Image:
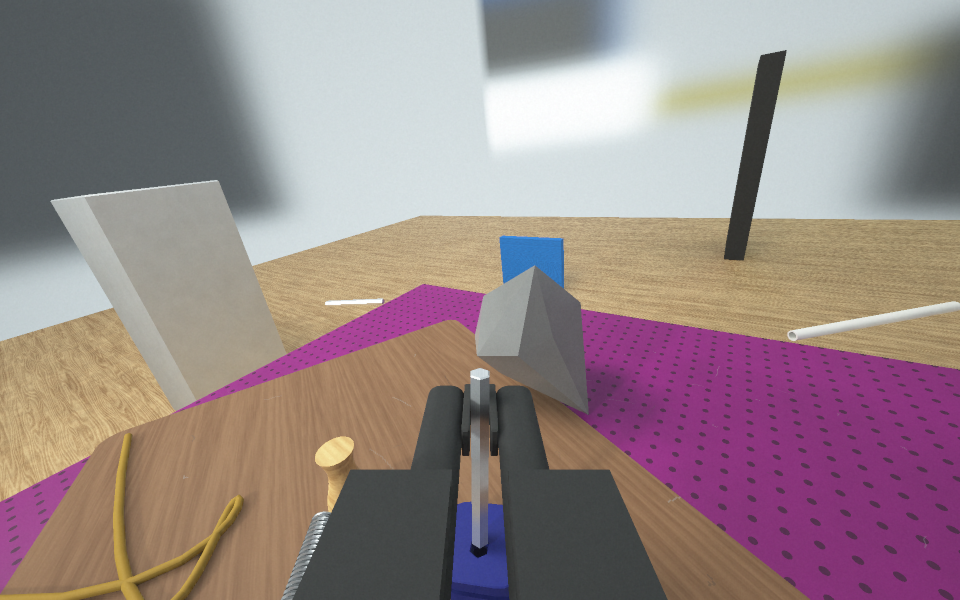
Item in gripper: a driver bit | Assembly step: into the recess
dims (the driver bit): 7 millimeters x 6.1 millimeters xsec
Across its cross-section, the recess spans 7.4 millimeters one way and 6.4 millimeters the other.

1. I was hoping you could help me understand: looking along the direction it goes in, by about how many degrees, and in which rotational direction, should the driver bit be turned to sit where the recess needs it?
11° clockwise
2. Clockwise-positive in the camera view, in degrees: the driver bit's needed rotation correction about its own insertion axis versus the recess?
11°
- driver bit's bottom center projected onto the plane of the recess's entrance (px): x=480, y=542
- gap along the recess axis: 2 mm
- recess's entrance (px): x=479, y=547
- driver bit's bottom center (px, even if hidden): x=480, y=540
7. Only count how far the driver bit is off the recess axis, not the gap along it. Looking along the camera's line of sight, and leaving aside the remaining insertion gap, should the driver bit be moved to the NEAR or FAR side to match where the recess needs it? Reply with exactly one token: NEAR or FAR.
NEAR
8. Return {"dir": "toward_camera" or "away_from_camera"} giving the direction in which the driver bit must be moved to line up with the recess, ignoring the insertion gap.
{"dir": "toward_camera"}
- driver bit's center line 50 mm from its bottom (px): x=480, y=436
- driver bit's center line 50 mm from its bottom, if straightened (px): x=463, y=445
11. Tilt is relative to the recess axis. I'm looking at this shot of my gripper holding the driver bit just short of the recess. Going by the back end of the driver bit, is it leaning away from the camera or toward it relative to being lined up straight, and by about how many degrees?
Away from the camera, 3°
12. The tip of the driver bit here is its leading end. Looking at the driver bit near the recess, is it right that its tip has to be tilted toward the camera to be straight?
No
